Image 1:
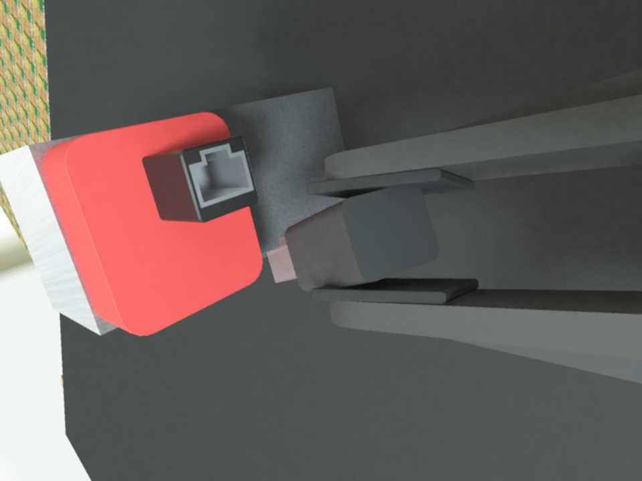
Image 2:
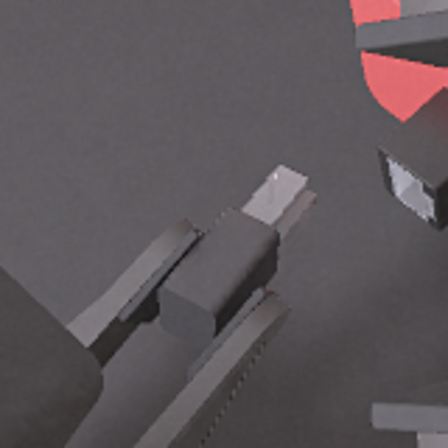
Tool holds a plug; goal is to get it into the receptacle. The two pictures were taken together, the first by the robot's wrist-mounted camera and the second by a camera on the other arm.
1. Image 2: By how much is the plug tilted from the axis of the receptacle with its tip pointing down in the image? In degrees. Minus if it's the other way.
-8
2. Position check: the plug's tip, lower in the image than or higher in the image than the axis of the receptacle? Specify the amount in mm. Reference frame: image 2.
higher, 15.3 mm
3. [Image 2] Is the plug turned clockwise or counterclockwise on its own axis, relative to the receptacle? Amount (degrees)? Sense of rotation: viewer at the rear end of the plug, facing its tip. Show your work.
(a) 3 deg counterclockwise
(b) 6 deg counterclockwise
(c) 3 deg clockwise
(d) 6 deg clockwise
Across its tip, its midline runs from (273, 180) to (311, 199)
Matched to the receptacle, that would run from (273, 182) to (311, 197)
So it's rolled about 6° clockwise
Final answer: d
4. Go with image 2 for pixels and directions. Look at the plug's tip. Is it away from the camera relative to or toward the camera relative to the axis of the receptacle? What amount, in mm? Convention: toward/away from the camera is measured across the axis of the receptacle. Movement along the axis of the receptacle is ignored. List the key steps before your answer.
Image 2: tip at (292, 189), receptacle at (408, 190)
Image 1: tip at (295, 260), receptacle at (223, 178)
Let g be the gap along the axis, d the offset away from image 2's camera, and s the offset downward in image 2
s ≈ -15.3 mm
In image 2 it looks 16.9 mm out along the axis: 0.94 g + 0.33 d + 0.01 s = 16.9
In image 1 it looks 13.3 mm out along the axis: 0.54 g + 0.8 d + 0.26 s = 13.3
Solving: g = 13.8 mm, d = 12.3 mm
Final answer: away, 12.3 mm
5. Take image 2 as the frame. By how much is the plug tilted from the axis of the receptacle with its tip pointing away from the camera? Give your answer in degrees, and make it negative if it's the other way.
+21
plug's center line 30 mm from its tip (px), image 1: (366, 238)
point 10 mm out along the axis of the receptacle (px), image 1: (249, 176)
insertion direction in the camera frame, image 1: [-0.69, -0.06, 0.72]
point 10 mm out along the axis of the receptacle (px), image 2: (372, 223)
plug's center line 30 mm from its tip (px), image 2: (209, 292)
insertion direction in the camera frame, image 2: [0.70, -0.65, 0.30]
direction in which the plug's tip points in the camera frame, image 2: [0.45, -0.65, 0.61]
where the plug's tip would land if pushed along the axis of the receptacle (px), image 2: (342, 146)
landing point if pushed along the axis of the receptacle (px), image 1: (256, 255)
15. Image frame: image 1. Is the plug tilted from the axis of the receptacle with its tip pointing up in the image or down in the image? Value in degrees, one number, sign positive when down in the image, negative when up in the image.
+12
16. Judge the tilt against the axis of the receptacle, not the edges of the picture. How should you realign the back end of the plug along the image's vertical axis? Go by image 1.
Tilt it down
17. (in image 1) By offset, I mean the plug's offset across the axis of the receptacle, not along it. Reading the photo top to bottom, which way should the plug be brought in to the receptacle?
Toward the top
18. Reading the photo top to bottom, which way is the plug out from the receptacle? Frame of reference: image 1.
Toward the bottom
